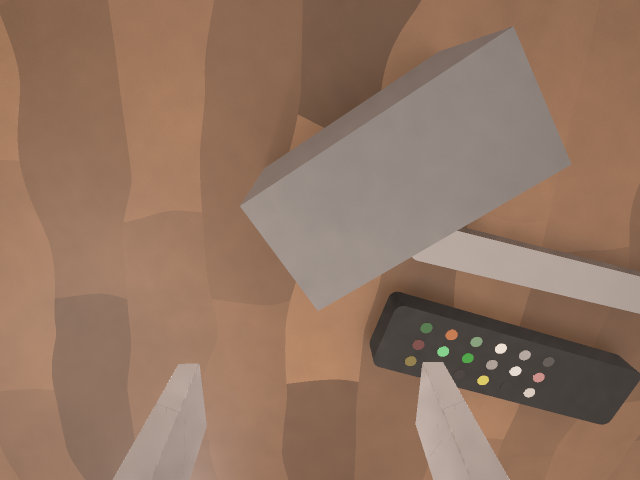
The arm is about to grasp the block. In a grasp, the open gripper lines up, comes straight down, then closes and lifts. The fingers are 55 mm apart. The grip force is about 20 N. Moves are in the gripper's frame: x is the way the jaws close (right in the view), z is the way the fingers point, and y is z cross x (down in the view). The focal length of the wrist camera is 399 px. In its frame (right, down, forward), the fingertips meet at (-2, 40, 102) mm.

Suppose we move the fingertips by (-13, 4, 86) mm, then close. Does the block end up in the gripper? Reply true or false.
false
